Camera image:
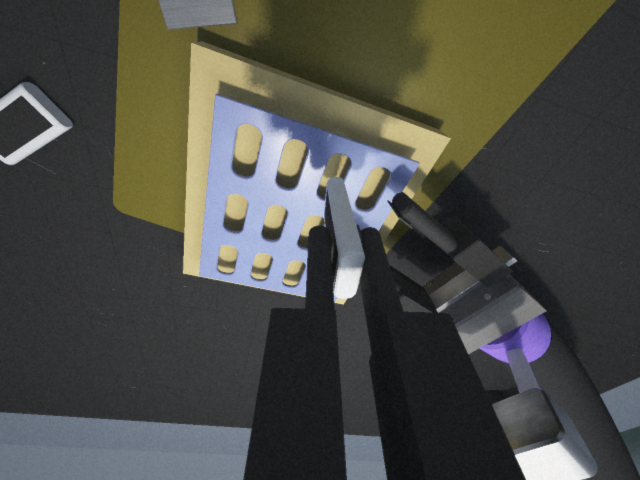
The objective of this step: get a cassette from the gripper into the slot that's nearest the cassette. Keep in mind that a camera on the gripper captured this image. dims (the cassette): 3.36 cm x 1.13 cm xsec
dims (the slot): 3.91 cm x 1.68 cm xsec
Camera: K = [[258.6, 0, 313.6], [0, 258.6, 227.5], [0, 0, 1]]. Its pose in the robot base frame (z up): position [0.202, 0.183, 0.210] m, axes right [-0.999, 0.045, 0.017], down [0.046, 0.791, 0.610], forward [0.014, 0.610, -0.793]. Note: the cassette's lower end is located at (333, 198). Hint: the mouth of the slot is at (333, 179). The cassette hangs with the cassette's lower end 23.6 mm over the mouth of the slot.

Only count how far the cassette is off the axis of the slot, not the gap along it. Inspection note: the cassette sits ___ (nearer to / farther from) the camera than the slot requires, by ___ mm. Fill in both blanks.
Farther from, 2 mm

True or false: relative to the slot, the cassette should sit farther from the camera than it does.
False

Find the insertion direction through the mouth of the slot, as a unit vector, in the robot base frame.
[0.00, 0.00, -1.00]

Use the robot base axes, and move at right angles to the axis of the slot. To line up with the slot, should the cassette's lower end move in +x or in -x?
-x

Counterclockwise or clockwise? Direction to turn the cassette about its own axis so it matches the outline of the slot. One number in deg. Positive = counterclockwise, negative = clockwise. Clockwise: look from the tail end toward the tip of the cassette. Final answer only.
-15

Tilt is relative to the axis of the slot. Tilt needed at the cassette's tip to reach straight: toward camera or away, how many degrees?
Away, 2°

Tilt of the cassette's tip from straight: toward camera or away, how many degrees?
Toward, 2°

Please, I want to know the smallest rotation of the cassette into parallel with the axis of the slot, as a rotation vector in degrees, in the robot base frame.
[2, 2, 0]

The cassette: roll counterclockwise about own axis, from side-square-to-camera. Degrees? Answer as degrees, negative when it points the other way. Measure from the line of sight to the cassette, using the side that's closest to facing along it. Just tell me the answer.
-15

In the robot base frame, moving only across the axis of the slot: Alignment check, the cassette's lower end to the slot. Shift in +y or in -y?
-y

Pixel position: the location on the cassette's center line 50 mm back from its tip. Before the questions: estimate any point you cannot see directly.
(343, 250)

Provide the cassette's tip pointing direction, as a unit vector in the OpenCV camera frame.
[-0.05, -0.63, 0.77]

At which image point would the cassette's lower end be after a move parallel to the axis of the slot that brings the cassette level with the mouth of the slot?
(331, 182)

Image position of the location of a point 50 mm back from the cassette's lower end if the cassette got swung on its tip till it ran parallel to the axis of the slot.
(340, 248)

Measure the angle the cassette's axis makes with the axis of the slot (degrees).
3°
